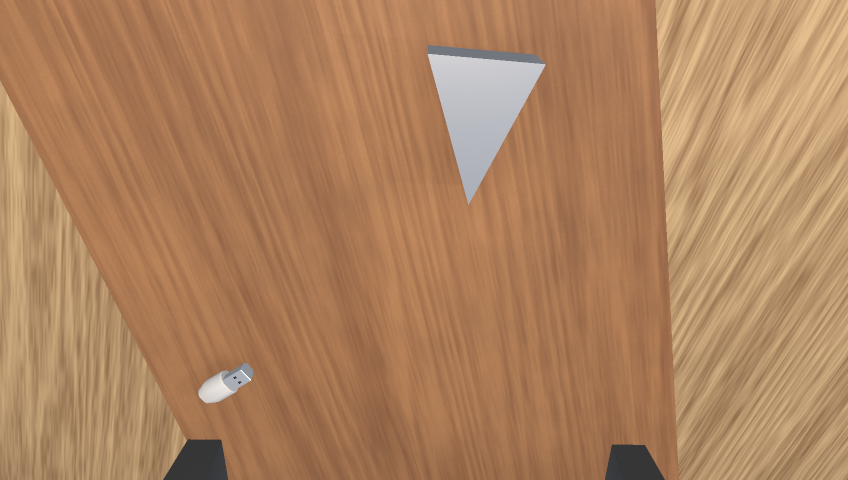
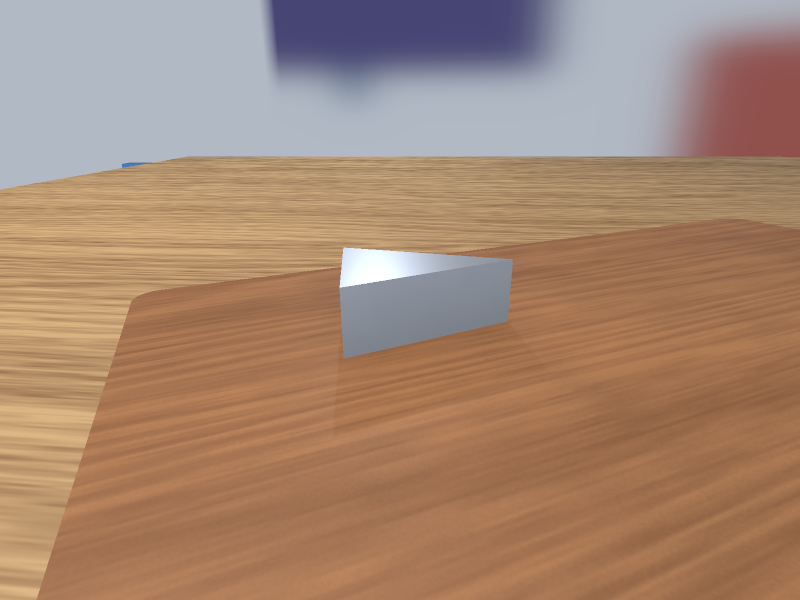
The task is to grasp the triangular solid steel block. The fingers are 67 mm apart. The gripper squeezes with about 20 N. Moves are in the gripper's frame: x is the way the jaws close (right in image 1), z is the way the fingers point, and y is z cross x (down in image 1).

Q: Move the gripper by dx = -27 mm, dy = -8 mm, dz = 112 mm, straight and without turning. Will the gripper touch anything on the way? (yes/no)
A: no

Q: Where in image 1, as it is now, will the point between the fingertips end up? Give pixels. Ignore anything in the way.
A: (340, 194)

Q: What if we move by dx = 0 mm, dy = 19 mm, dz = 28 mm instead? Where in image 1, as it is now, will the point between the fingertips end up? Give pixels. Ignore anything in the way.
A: (417, 434)
